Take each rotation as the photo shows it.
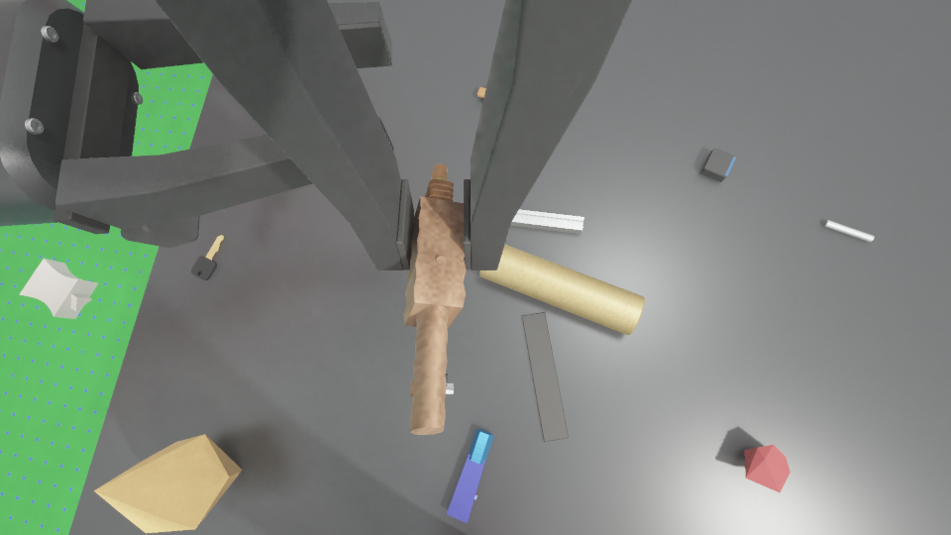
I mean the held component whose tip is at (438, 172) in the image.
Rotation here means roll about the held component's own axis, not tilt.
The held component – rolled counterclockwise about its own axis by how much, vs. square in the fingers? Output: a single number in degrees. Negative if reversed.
-15.0
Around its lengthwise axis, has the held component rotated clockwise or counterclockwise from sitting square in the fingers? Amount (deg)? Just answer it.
15.0 degrees clockwise
